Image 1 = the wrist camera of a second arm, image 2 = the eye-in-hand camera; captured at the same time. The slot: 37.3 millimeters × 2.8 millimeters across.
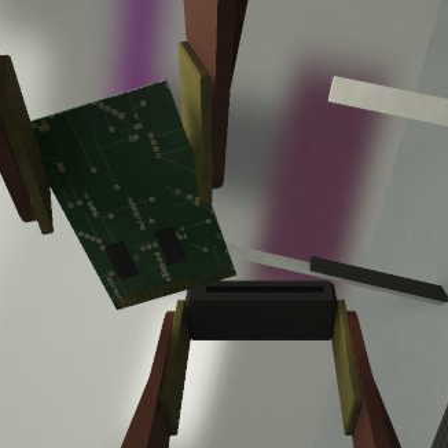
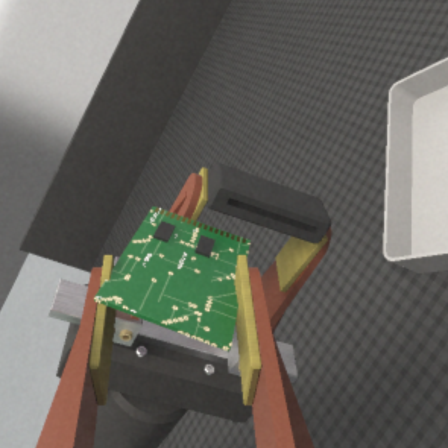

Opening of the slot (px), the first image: [265, 289]
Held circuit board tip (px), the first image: [176, 291]
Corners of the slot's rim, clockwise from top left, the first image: [206, 286], [324, 286], [325, 292], [205, 292]
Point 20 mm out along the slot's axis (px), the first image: [265, 236]
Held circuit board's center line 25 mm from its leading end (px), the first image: [143, 218]
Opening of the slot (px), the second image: [274, 216]
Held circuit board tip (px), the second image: [200, 224]
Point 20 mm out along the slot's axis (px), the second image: [284, 251]
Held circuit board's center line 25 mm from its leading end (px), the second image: [186, 260]
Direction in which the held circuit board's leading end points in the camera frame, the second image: [0.21, -0.34, 0.92]
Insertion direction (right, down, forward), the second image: [0.00, -0.49, 0.87]
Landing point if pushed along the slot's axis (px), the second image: [200, 213]
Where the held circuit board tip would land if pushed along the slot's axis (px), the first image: [179, 308]

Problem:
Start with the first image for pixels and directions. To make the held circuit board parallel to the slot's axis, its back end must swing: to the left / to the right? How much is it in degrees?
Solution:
14.6° right

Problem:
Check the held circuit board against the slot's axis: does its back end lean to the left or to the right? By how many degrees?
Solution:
14.6° left

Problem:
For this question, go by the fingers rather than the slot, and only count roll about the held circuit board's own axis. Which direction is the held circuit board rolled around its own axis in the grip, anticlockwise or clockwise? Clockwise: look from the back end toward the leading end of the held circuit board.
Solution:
Clockwise

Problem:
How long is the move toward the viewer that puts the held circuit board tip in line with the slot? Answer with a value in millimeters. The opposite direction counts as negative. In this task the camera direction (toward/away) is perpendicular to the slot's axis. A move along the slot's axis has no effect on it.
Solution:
-6.0

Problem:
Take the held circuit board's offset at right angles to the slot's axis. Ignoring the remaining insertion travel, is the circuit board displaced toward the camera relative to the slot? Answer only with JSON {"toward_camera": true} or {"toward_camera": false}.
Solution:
{"toward_camera": true}

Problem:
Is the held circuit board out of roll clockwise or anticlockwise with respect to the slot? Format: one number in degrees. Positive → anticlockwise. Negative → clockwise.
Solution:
7.1

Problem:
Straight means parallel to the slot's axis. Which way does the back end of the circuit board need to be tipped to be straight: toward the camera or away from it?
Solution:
The back end needs to be tipped toward the camera.
